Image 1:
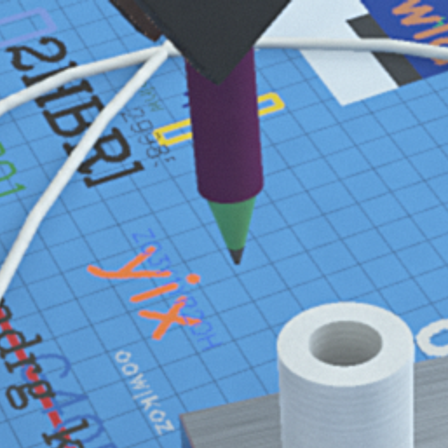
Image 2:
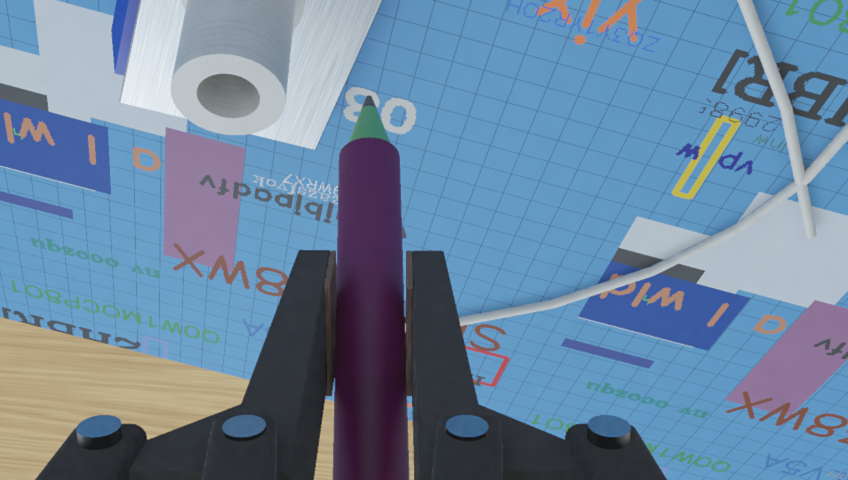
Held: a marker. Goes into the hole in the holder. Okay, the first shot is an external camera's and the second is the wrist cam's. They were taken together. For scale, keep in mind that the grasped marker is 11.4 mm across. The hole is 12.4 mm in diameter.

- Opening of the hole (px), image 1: (345, 343)
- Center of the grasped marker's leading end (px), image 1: (237, 263)
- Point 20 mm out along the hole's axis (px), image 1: (343, 243)
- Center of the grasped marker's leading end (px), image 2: (369, 97)
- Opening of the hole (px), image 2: (228, 96)
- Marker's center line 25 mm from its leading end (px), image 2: (369, 195)
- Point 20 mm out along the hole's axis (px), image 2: (217, 173)
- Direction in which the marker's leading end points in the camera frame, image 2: [-0.04, -0.80, 0.60]
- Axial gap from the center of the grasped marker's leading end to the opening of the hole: 2 mm
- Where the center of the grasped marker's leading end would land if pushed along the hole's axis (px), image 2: (369, 90)
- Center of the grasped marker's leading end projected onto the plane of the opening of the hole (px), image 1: (237, 271)
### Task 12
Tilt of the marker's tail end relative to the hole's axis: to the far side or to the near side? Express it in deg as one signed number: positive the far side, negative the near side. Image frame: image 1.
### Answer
1
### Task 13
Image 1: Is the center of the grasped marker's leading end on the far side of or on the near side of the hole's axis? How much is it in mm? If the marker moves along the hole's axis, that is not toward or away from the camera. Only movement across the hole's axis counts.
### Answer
22 mm to the far side
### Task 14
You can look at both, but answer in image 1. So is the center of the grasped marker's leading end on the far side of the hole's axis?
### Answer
Yes
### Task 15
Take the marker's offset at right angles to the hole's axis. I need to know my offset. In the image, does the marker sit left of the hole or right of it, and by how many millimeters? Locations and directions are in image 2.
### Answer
Right of it, 27 mm
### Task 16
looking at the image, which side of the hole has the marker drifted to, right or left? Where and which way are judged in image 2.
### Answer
right
